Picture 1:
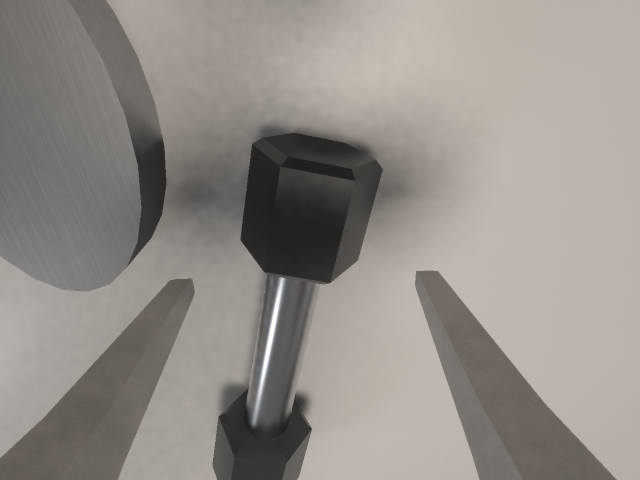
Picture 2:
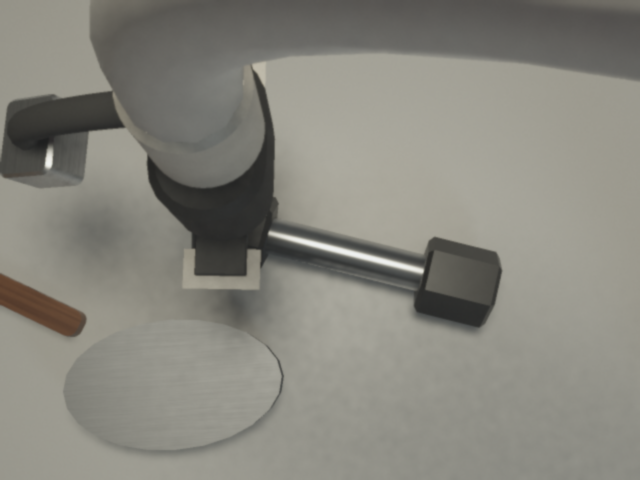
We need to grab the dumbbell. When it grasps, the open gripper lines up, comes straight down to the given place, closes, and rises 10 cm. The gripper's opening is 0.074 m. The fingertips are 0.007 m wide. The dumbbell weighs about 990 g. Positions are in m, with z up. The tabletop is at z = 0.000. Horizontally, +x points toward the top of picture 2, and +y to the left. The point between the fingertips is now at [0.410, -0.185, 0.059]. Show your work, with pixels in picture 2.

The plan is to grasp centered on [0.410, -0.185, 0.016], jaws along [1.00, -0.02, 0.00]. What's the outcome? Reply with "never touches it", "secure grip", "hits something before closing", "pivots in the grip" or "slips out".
Open fingertips: [253, 286] and [256, 175]
Their height above the table: 0.016 m
Way in: clear.
The fingers overlap it by 0.028 m from their tips.
Width at the pads: 0.052 m
Once gripped, the pads press on it about 5° from head-on.
Weight: about 990 g
Center of mass: [345, 253], 0.061 m horizontally from the middle of where it's gripped
That's more twist than the pads can resist.
Answer: pivots in the grip
